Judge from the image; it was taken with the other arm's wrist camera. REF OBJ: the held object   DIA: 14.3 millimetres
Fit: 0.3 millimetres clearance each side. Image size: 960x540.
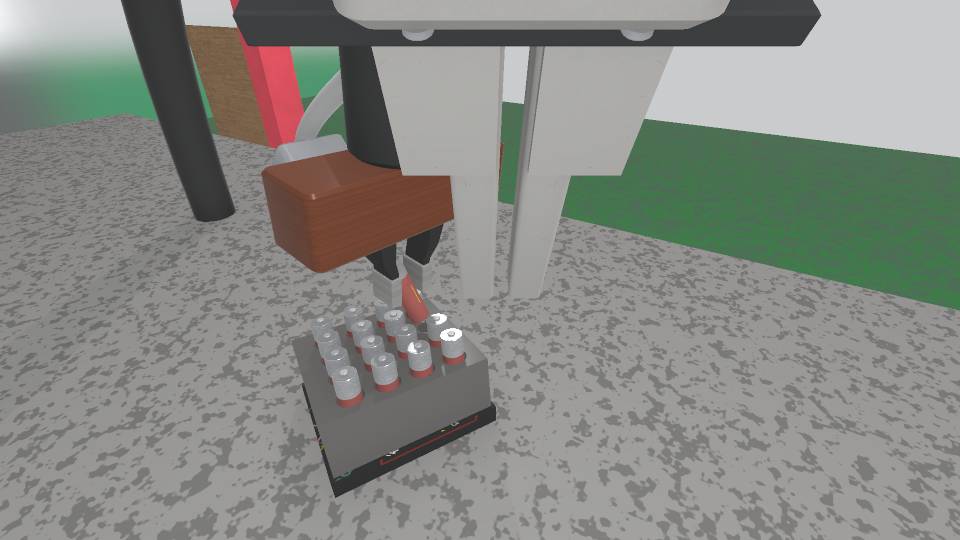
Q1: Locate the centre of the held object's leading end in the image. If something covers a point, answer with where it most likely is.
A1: [420, 317]
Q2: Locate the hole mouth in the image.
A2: [426, 325]
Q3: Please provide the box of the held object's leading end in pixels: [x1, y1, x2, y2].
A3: [411, 311, 429, 323]
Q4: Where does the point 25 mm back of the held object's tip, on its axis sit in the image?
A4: [405, 290]
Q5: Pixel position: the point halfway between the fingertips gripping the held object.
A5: [402, 291]
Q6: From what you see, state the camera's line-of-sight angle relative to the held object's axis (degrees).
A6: 61.2°
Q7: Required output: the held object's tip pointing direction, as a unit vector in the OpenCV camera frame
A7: [0.35, 0.81, 0.46]
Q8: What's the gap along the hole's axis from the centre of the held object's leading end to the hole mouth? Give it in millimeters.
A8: 9.9 mm
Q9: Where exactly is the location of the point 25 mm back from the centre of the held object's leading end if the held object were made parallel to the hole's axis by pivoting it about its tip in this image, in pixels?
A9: [415, 287]
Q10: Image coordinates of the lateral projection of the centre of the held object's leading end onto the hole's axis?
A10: [425, 314]
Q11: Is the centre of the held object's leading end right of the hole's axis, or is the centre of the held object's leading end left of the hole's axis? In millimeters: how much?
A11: left, 3.6 mm
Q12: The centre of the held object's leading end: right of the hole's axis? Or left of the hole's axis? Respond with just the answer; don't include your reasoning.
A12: left
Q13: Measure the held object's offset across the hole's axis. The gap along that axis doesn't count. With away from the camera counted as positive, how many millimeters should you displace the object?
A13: 2.8 mm
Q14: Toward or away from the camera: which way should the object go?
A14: Away from the camera
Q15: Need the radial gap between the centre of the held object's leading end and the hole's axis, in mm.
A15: 4.6 mm
